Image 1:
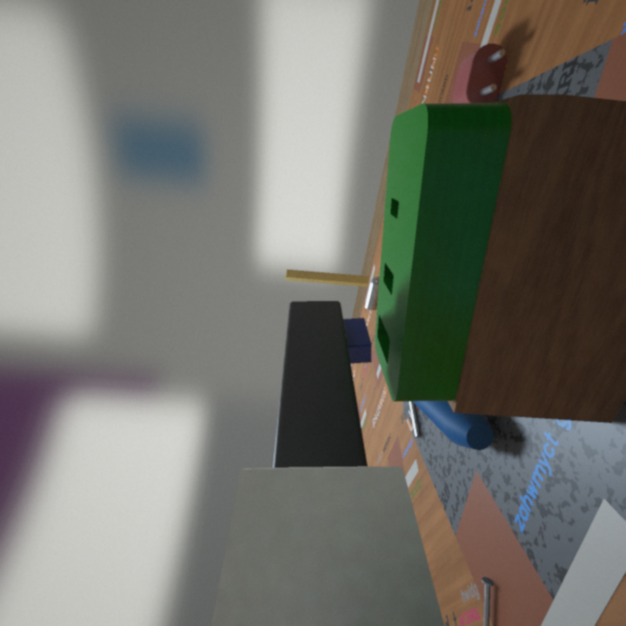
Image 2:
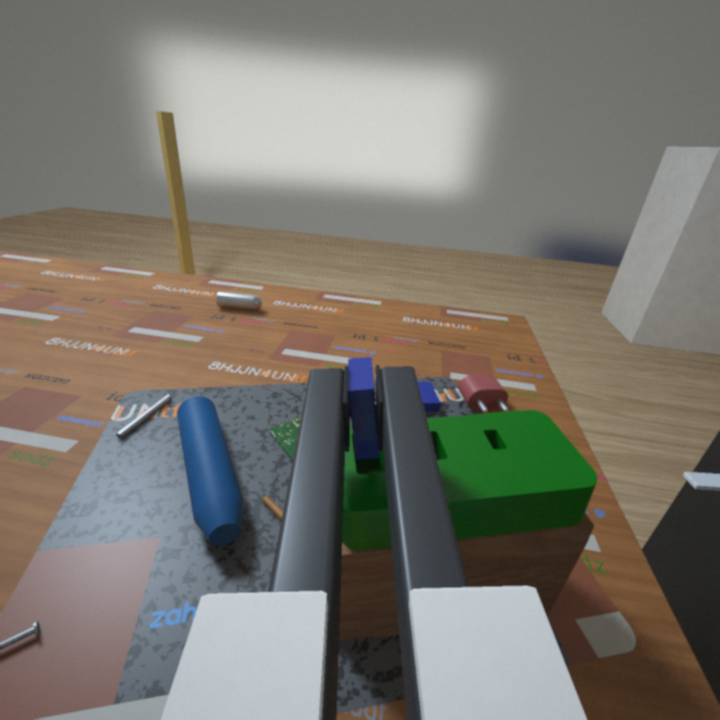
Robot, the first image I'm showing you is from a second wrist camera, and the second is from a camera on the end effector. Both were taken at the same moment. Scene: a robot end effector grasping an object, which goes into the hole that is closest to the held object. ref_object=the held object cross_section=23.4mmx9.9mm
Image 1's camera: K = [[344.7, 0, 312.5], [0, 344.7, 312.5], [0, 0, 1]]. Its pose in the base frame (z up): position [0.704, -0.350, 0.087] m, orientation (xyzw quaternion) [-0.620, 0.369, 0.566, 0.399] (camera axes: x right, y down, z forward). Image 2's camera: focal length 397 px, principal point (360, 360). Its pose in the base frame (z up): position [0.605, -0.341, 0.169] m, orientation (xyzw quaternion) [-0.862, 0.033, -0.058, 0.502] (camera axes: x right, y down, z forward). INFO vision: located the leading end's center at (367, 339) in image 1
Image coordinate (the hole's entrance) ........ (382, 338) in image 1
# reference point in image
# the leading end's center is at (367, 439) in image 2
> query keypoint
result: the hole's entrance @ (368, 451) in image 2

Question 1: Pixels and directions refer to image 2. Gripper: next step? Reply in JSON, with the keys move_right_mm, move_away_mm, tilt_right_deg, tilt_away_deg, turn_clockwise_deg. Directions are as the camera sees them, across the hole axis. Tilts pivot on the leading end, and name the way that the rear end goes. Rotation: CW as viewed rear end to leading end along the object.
{"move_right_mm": 0.5, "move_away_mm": 0.0, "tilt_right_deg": 3, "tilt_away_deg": 0, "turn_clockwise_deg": -6}
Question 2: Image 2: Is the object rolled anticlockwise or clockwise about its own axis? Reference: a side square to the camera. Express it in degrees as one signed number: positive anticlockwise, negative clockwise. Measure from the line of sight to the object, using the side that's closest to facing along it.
-2
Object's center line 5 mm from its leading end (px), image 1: (356, 339)
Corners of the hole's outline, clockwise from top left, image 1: (378, 313), (390, 339), (387, 366), (376, 336)
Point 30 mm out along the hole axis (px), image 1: (318, 338)
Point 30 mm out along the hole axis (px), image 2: (367, 395)
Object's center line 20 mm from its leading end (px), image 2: (363, 401)
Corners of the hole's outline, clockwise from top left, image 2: (351, 432), (378, 430), (388, 471), (356, 475)
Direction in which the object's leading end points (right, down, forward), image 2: [0.09, 0.86, 0.50]
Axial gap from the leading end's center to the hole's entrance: 7.0 mm
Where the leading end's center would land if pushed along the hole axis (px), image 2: (367, 451)
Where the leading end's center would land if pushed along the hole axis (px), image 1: (382, 338)
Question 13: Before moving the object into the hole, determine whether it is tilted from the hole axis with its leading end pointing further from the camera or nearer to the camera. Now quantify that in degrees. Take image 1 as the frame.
2° nearer
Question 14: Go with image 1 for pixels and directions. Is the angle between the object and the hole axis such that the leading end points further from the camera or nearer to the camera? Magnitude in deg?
2° nearer
